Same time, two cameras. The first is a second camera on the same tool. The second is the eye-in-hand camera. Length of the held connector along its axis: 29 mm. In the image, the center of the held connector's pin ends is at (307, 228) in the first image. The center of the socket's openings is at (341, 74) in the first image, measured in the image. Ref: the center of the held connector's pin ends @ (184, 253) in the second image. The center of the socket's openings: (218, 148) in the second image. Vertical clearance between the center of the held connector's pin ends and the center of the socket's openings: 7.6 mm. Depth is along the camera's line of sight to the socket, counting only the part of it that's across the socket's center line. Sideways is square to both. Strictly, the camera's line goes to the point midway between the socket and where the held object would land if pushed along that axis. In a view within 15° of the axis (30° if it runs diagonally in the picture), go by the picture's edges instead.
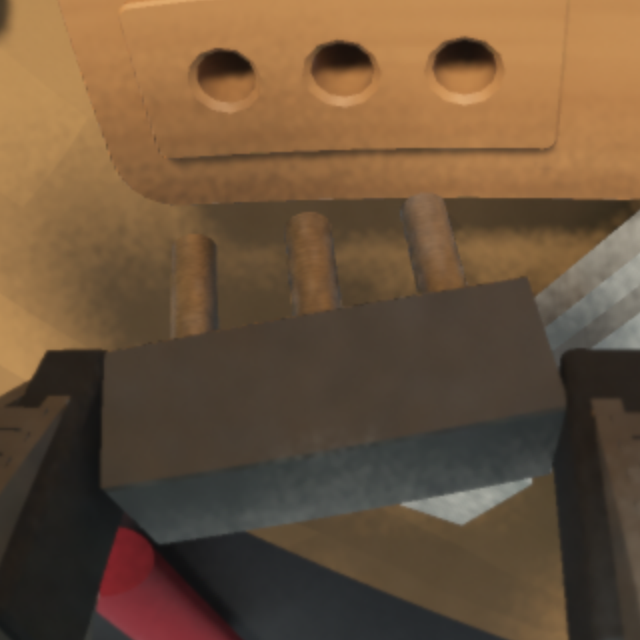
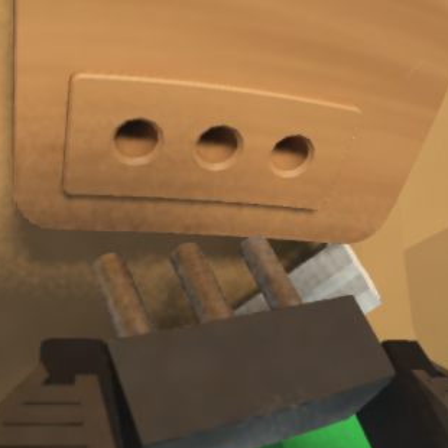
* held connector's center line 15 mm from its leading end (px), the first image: (322, 349)
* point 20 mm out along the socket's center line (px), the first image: (310, 204)
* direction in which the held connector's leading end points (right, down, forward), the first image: [-0.21, -0.83, 0.51]
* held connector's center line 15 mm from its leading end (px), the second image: (226, 339)
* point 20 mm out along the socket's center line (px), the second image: (265, 241)
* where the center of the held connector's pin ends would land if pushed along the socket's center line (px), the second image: (173, 220)
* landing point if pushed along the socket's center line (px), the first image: (317, 181)

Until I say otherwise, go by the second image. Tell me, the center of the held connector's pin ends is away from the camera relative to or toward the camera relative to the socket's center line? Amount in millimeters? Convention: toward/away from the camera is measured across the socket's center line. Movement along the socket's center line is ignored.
9.4 mm away

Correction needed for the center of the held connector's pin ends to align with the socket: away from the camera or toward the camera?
toward

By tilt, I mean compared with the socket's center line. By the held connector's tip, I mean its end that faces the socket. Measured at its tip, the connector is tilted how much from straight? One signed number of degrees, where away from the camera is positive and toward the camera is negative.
-12.0°

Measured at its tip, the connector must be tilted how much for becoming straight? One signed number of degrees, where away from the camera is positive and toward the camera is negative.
+12.0°

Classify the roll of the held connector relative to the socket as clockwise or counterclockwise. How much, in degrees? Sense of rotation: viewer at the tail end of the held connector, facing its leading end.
0.0°

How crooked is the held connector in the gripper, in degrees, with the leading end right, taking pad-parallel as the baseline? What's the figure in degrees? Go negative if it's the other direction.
-12.3

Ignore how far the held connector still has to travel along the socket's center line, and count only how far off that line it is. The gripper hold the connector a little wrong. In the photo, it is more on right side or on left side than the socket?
Left side

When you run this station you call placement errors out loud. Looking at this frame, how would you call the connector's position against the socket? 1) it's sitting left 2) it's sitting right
1
